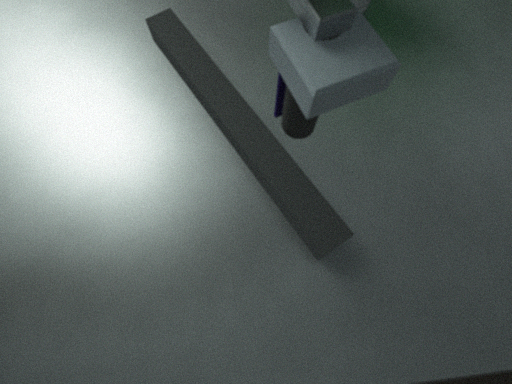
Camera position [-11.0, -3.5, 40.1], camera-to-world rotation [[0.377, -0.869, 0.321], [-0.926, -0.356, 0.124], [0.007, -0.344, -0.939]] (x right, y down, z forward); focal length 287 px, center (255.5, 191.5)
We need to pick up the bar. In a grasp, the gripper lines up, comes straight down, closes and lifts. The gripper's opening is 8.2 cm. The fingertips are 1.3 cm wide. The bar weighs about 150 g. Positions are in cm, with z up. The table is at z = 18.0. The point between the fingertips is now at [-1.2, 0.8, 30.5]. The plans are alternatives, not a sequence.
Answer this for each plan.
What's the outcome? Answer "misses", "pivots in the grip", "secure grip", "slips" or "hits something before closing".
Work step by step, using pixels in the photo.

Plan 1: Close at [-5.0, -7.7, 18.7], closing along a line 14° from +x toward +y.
Open fingertips: [333, 297] and [338, 189]
Their height above the table: 0.7 cm
Way in: clear.
The fingers overlap it by 1.7 cm from their tips.
They meet a corner or a slope.
That's too steep for friction to hold.
Answer: slips

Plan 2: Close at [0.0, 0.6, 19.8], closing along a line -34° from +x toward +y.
Open fingertips: [214, 167] and [299, 117]
Their height above the table: 1.8 cm
Way in: clear.
The fingers overlap it by 0.6 cm from their tips.
Width at the pads: 2.6 cm
Once gripped, the pads press on it head-on.
Weight: about 150 g
Center of mass: [235, 119], 3.2 cm horizontally from the middle of where it's gripped
The pads can hold that.
Answer: secure grip
